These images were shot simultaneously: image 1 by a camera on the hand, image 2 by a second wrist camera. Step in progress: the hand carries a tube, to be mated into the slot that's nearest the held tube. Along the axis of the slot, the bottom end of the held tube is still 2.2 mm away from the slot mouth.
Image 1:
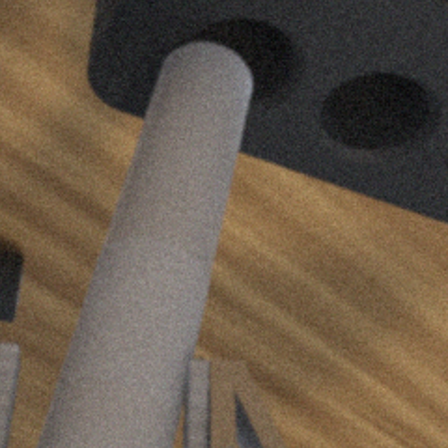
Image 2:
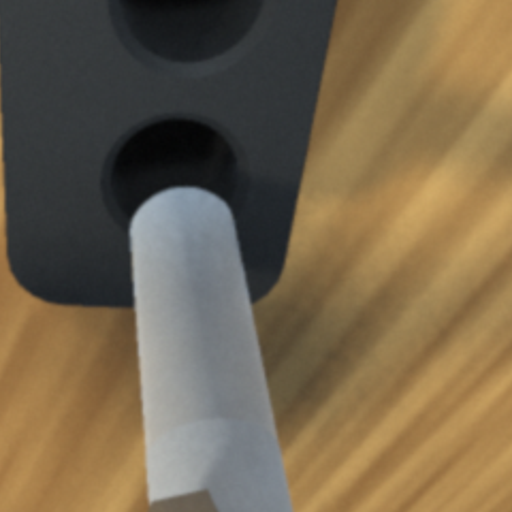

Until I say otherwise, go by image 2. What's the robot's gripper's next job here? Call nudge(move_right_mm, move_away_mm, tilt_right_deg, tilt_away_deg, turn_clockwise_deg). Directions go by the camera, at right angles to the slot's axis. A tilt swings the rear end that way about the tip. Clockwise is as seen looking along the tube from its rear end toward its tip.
nudge(-0.2, -4.0, -1, -10, 0)
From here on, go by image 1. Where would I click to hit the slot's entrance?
(238, 68)
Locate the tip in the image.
(207, 74)
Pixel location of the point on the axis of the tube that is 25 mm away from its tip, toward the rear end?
(166, 226)
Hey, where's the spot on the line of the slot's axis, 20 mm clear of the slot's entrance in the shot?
(242, 187)
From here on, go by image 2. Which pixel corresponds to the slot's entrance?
(174, 183)
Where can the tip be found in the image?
(180, 224)
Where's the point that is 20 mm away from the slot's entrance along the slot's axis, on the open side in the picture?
(184, 284)
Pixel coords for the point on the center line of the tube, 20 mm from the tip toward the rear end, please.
(199, 359)
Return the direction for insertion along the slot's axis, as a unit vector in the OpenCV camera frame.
[0.06, -0.61, 0.79]
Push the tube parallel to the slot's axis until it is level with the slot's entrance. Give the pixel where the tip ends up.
(179, 214)
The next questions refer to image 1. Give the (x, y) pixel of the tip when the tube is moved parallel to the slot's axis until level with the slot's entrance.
(207, 63)
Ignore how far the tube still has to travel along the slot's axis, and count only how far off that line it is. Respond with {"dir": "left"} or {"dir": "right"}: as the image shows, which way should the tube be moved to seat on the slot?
{"dir": "right"}
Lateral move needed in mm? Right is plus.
3.9 mm
